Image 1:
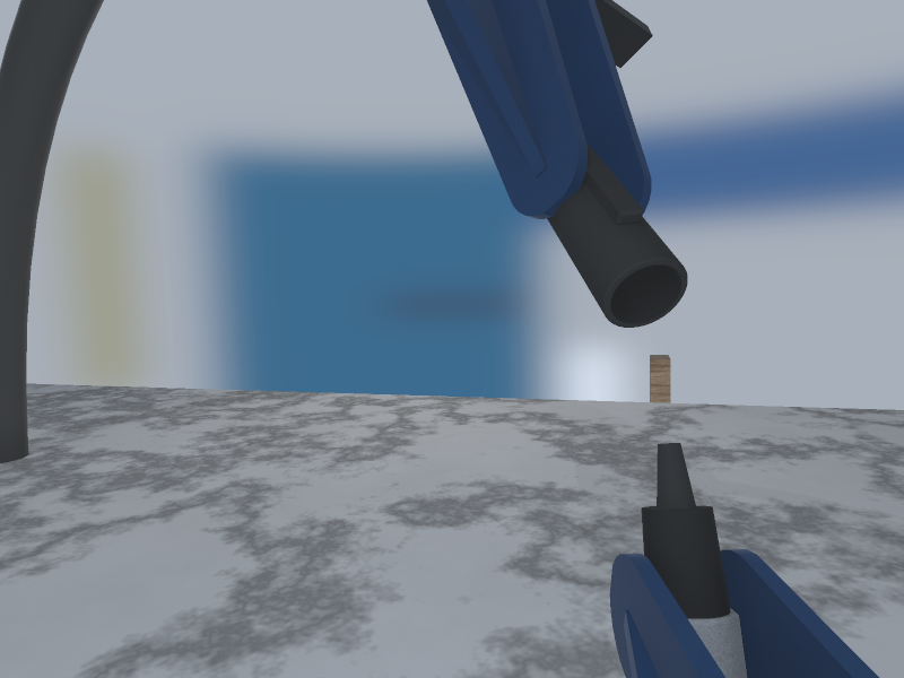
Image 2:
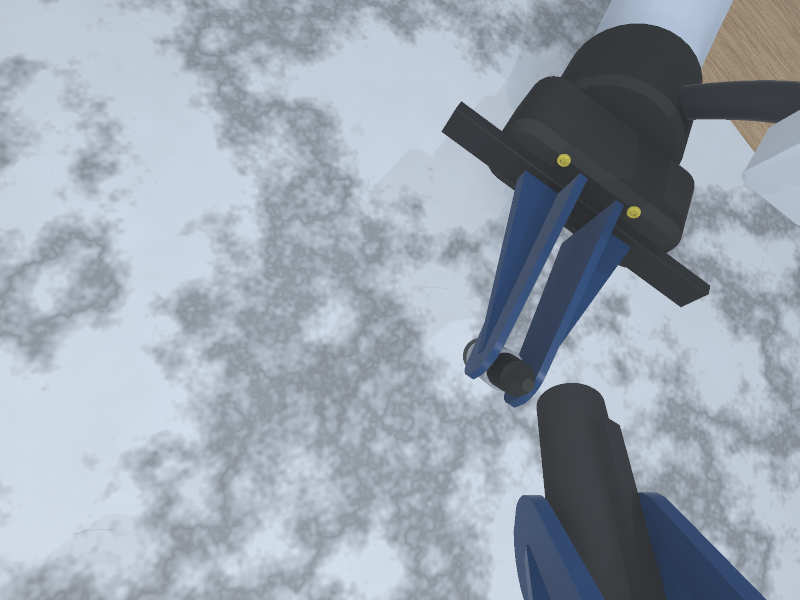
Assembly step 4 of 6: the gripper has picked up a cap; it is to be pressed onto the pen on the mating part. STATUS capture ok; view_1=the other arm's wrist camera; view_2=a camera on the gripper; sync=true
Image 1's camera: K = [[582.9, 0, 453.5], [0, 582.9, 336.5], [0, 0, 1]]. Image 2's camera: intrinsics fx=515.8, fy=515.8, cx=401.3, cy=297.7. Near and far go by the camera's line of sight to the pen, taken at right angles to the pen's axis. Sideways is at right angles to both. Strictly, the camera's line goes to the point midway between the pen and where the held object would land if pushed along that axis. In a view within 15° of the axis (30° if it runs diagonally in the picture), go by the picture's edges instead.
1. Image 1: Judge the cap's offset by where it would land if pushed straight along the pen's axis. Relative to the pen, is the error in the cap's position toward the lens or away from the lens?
Toward the lens
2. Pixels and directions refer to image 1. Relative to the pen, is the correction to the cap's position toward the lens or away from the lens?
Away from the lens
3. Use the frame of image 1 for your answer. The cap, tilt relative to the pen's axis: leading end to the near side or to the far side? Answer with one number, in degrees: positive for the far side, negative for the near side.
-29
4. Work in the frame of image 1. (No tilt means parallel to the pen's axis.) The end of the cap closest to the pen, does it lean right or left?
It leans right.
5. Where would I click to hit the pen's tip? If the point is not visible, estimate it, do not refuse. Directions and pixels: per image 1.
x=669, y=443
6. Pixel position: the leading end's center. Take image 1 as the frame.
x=646, y=295
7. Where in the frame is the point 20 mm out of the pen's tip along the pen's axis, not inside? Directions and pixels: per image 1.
x=655, y=321
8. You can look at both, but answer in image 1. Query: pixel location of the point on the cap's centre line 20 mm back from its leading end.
x=600, y=230
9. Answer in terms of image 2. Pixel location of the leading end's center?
x=570, y=406
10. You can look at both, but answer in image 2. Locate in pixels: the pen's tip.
x=528, y=385
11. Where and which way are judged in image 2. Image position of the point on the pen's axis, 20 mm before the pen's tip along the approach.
x=555, y=402
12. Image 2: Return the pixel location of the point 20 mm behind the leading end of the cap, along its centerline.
x=583, y=481
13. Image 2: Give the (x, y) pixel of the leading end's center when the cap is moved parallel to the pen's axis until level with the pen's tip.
x=534, y=385
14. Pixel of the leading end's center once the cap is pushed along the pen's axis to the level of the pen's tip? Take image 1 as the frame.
x=662, y=443
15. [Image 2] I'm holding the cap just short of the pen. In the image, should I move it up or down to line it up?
down
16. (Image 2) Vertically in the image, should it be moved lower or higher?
Lower
